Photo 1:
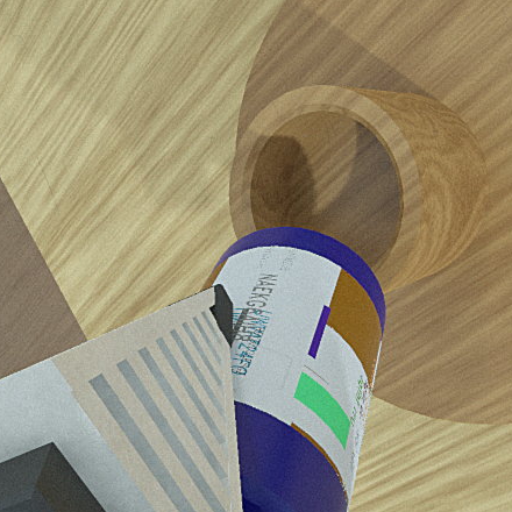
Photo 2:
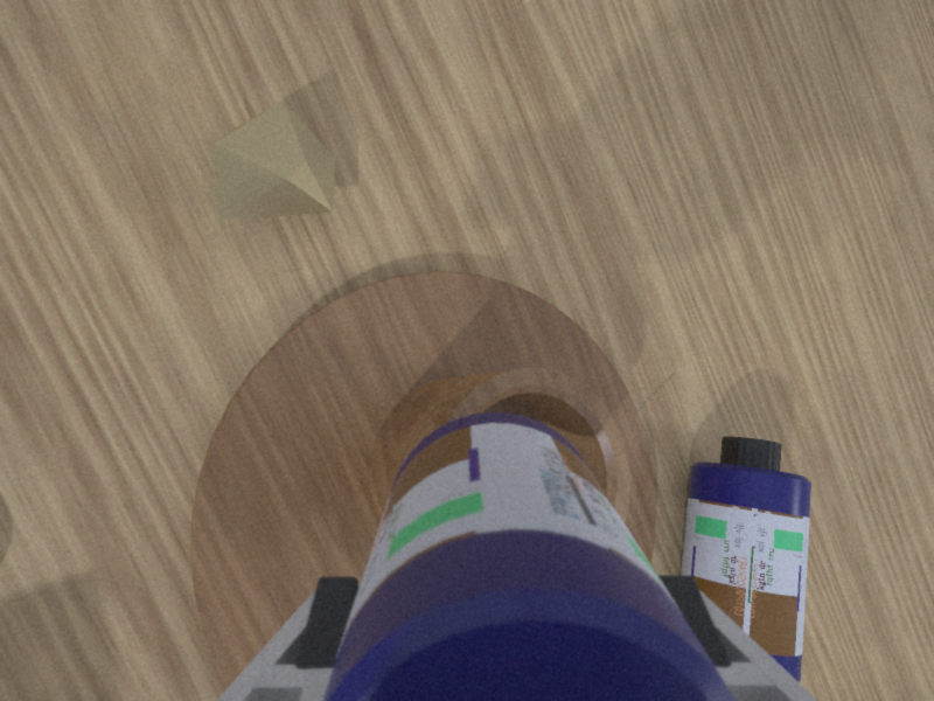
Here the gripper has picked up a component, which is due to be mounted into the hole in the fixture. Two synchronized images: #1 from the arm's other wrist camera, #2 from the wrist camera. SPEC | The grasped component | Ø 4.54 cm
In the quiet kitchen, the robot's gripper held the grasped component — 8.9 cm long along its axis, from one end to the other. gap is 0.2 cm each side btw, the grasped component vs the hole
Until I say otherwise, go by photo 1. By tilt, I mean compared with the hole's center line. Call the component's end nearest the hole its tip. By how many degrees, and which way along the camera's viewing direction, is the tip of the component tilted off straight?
13° away from the camera
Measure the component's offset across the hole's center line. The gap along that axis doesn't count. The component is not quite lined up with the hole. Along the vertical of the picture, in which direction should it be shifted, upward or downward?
Upward
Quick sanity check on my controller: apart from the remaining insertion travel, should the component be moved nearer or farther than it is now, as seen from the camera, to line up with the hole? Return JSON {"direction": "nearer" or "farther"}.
{"direction": "farther"}
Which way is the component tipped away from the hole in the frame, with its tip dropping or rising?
rising
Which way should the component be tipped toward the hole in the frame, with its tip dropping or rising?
dropping
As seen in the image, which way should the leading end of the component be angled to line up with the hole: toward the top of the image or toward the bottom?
bottom
